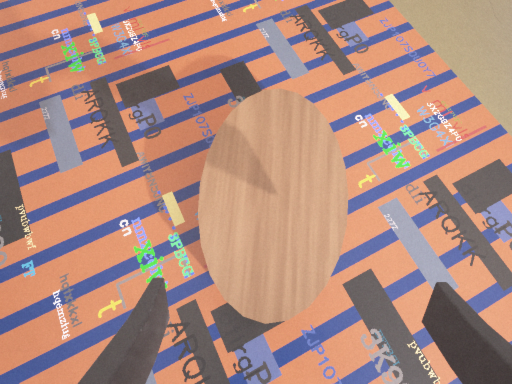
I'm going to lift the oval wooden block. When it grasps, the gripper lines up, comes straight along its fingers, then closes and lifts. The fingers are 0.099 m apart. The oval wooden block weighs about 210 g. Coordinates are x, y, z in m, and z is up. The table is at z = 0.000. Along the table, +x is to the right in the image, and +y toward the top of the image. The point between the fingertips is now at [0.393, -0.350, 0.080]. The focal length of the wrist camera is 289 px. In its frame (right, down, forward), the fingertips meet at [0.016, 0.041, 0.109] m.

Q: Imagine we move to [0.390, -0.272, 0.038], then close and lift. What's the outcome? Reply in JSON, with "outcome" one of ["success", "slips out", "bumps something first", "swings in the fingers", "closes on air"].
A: {"outcome": "success"}

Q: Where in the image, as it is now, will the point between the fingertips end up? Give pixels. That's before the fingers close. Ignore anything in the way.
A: [275, 162]

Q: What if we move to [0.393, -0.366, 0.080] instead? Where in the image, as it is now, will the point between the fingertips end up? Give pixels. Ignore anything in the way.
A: [300, 348]

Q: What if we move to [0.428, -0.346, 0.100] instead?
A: [413, 287]
